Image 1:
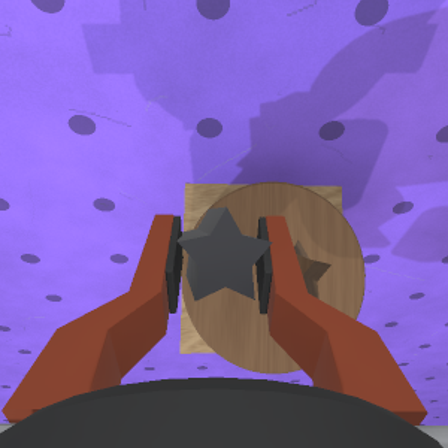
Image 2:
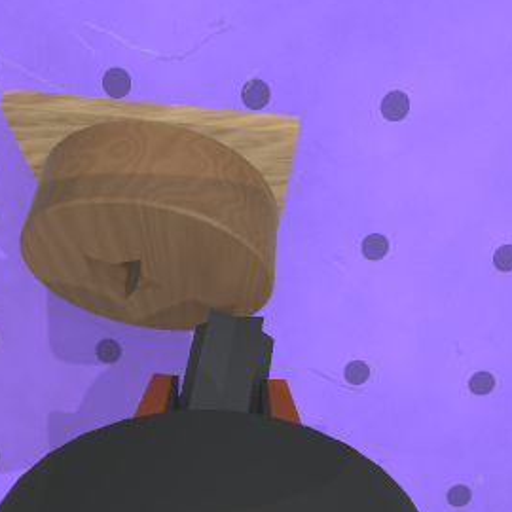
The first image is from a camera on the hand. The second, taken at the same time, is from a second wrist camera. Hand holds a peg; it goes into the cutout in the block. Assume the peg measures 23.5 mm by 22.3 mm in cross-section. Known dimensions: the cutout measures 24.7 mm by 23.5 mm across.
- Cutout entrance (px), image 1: (298, 275)
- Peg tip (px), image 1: (208, 245)
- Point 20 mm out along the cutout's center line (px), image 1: (315, 285)
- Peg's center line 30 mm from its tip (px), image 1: (220, 254)
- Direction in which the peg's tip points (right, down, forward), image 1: [-0.16, 0.14, 0.98]
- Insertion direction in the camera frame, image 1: [-0.07, 0.14, 0.99]
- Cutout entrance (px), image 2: (118, 277)
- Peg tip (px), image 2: (235, 327)
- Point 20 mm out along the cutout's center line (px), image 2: (103, 345)
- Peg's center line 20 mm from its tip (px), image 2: (222, 393)
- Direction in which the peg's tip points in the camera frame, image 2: [0.18, -0.89, 0.42]
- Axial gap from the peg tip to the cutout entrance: 6.4 mm
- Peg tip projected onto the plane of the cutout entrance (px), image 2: (237, 307)
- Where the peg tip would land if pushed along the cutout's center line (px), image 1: (207, 243)
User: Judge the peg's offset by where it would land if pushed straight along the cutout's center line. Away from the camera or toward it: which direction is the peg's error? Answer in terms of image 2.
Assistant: Away from the camera.
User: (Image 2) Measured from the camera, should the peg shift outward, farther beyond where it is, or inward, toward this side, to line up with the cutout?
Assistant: Inward
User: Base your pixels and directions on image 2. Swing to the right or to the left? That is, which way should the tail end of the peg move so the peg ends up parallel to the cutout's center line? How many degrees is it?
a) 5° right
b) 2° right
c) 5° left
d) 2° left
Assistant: a
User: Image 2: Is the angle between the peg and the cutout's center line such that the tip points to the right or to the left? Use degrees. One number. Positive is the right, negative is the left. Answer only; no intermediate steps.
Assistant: +5
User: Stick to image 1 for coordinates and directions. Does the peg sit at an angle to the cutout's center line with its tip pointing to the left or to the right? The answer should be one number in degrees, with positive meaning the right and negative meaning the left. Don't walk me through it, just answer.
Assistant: -5
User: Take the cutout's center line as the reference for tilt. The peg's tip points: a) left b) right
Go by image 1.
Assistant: a
